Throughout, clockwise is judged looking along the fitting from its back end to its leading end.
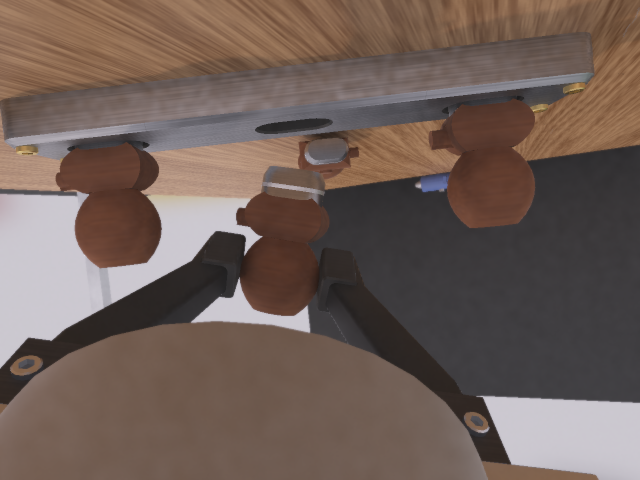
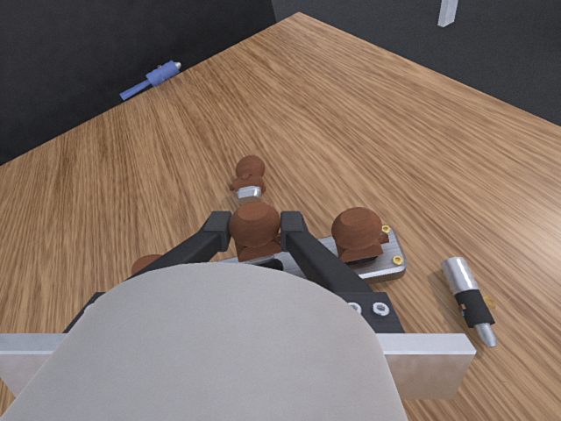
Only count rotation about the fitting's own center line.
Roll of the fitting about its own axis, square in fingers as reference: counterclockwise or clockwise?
Counterclockwise
